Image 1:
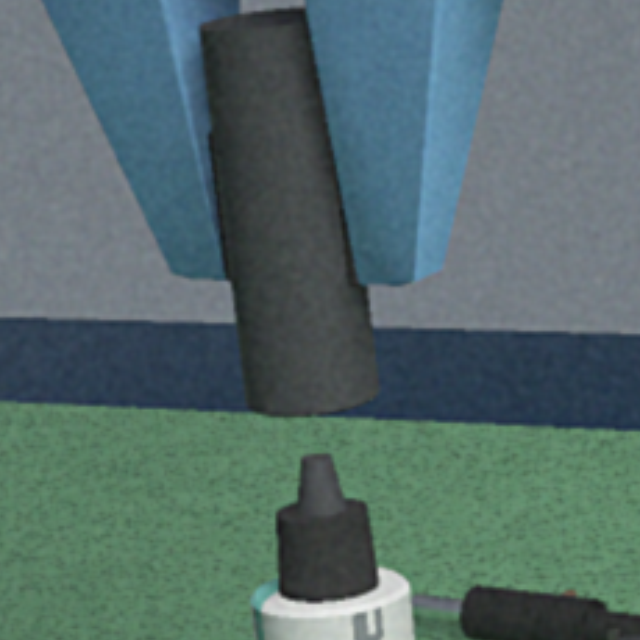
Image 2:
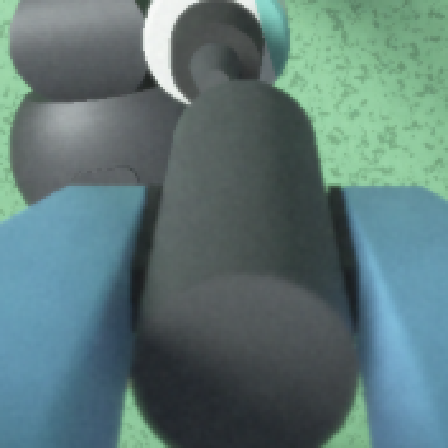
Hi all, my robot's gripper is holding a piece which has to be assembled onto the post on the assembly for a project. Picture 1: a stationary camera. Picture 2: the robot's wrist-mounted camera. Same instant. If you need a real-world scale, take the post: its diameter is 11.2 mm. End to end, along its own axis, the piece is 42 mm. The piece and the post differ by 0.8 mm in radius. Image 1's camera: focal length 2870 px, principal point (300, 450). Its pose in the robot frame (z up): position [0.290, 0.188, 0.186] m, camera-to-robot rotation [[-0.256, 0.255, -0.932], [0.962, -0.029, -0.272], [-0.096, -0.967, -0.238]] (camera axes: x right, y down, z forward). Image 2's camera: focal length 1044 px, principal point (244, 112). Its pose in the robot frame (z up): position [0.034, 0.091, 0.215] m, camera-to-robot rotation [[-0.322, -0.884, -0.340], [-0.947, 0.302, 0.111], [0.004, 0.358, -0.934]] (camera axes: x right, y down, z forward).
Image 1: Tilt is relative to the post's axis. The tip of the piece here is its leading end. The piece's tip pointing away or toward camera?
away

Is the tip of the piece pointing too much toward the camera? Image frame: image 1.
No

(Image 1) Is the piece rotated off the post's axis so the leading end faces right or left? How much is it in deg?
1.1° right

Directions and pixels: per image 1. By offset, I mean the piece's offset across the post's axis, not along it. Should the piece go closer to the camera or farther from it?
Closer

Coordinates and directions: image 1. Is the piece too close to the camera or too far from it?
Too far

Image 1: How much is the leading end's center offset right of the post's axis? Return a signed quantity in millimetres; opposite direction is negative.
0.3

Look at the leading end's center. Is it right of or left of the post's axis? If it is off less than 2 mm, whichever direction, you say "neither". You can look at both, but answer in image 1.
neither

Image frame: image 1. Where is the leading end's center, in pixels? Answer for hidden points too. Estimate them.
(313, 399)

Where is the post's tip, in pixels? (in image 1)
(316, 457)

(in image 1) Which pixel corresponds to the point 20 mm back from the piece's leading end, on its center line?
(291, 221)

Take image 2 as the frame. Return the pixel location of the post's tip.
(214, 84)

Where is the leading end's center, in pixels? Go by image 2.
(244, 147)

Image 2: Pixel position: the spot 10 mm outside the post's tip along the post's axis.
(211, 119)

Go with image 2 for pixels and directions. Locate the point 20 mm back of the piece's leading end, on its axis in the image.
(244, 231)

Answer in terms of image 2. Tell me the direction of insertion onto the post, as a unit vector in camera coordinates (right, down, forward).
[0.00, -0.36, 0.93]

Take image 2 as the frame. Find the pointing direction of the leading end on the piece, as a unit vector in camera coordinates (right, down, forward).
[0.00, -0.32, 0.95]

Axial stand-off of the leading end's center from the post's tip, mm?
5.0 mm

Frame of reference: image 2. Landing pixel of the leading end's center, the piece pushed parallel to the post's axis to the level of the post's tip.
(244, 129)

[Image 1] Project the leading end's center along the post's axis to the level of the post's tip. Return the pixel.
(317, 443)

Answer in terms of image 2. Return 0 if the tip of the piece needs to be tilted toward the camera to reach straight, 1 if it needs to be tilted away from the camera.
0

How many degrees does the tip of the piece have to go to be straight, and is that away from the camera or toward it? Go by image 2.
2.4°, toward the camera
